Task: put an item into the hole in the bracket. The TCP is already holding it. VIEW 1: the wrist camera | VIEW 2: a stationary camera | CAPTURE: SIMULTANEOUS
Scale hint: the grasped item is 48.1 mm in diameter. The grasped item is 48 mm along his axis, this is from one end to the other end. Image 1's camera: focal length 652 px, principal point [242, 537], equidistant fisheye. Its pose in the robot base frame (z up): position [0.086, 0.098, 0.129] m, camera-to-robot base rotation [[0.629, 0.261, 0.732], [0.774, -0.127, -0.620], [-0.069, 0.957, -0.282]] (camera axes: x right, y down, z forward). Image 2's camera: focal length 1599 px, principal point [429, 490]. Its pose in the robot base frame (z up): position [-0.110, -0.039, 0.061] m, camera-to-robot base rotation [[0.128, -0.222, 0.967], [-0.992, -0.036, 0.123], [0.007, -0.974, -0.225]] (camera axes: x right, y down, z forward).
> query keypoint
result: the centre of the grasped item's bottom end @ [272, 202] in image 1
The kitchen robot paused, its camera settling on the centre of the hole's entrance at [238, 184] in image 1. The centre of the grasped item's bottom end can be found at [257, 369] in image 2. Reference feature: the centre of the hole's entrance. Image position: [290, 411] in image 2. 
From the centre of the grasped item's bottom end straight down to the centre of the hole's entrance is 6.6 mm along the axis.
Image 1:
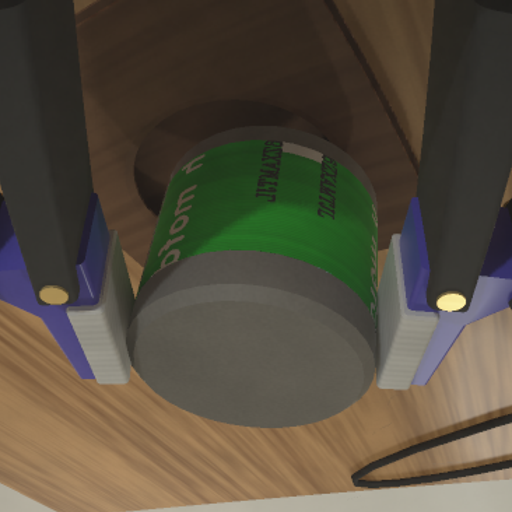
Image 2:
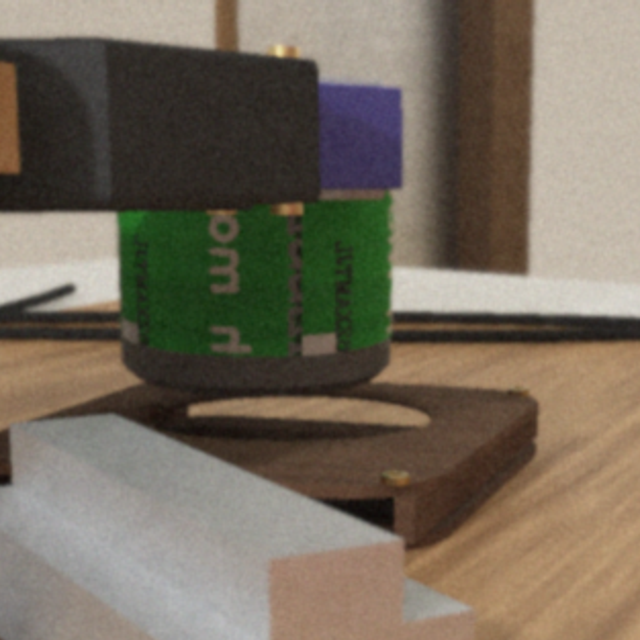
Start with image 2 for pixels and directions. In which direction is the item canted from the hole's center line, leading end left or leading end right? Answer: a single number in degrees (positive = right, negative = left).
-1
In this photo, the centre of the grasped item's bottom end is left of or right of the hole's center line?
left
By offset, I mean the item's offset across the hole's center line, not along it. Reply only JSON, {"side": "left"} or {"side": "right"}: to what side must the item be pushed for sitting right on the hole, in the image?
{"side": "right"}
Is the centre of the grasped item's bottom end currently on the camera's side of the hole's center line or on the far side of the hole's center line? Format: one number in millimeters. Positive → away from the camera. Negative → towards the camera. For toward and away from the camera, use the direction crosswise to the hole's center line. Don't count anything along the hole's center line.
6.1
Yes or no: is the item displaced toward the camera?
No
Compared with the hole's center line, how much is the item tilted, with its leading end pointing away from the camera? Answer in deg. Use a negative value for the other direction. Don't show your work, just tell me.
3
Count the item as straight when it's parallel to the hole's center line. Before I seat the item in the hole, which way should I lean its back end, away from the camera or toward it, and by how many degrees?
Away from the camera, by 3 degrees.
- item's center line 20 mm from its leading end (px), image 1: [263, 264]
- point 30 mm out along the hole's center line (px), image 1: [227, 278]
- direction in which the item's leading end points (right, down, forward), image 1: [0.12, -0.94, 0.31]
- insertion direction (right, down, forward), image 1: [0.07, -0.96, 0.28]
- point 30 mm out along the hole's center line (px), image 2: [288, 241]
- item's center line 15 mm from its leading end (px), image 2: [256, 287]
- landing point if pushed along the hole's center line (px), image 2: [257, 406]
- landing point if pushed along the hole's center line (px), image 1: [273, 183]
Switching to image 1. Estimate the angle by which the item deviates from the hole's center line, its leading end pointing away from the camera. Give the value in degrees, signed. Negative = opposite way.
1
